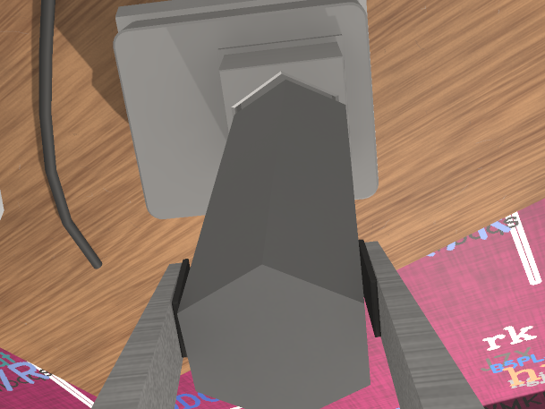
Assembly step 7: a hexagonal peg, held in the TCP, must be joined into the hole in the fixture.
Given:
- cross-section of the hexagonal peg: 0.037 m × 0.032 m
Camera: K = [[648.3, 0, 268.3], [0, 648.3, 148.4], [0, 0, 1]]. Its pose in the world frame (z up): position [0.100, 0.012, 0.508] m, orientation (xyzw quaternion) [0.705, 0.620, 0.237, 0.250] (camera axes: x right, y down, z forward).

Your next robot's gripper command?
Tilt the hexagonal peg's rear end 3 deg right and 6 deg towards the camera, pivoting on its tip. Move the hexagonal peg 1.4 mm left and 4.5 mm away from the camera. Then push it straight in.

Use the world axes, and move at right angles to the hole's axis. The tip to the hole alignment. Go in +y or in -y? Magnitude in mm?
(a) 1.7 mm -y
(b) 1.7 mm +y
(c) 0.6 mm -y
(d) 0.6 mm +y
a

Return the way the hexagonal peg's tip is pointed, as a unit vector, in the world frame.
[0.24, 0.06, -0.97]

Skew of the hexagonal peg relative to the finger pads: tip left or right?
right

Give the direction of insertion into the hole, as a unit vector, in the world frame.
[0.34, 0.00, -0.94]

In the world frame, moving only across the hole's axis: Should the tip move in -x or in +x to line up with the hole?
+x
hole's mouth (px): (288,130)
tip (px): (292,138)
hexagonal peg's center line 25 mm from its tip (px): (289,180)
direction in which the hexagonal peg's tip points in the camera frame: [0.07, -0.45, 0.89]
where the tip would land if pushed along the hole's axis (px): (291,117)
